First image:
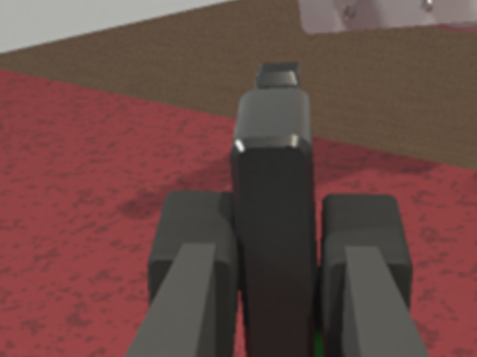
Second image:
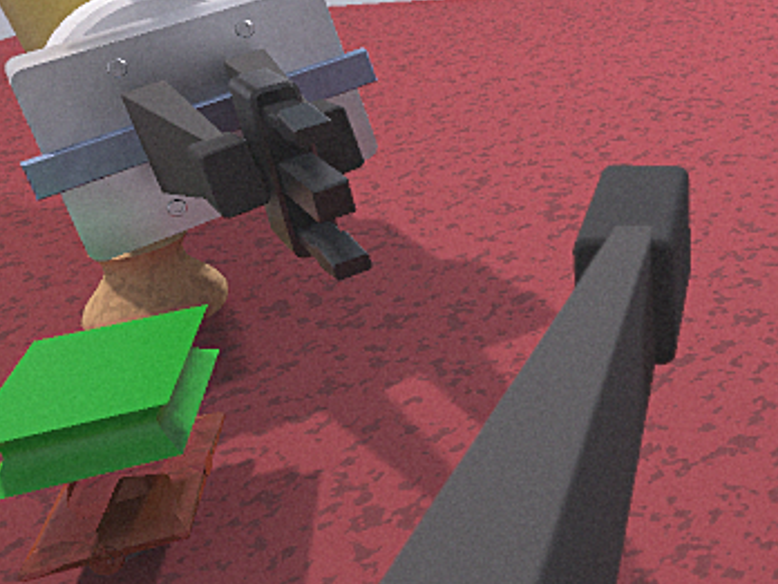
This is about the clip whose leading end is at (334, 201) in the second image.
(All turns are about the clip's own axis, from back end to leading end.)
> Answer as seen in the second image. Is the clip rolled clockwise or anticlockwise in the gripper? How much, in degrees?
Clockwise, 4°

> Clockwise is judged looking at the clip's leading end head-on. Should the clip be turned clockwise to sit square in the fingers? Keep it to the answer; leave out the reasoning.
No
